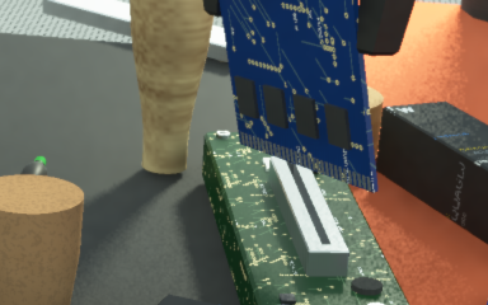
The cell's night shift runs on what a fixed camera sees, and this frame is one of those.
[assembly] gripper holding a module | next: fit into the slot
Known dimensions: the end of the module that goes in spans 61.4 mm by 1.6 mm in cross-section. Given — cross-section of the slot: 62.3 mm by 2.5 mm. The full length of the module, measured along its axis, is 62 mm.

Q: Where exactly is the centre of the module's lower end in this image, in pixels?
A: (305, 166)
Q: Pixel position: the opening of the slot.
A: (307, 200)
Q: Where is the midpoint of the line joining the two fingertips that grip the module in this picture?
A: (295, 34)
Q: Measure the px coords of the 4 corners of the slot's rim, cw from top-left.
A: (285, 161), (294, 161), (331, 244), (321, 244)
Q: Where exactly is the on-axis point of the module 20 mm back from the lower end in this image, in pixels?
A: (296, 93)
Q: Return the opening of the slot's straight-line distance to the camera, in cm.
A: 44.3 cm
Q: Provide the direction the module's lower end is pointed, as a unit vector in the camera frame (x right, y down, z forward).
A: [0.12, 0.89, 0.45]
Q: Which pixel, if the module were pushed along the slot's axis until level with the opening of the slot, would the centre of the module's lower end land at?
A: (301, 215)
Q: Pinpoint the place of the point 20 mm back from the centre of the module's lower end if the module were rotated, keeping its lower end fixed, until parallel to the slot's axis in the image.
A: (312, 92)
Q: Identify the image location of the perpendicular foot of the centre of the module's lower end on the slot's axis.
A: (311, 152)
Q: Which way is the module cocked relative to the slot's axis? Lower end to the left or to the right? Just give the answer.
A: Right
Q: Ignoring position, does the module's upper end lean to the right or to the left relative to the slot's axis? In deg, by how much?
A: 12° left
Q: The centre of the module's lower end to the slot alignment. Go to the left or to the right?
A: Right
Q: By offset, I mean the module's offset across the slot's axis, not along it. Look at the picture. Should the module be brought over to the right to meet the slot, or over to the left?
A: right
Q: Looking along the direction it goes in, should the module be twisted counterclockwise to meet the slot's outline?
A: No.
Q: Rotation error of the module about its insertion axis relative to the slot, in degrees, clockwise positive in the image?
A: -26
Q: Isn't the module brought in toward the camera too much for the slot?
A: Yes
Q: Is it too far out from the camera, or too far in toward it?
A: Too far in toward the camera, 11.5 mm.
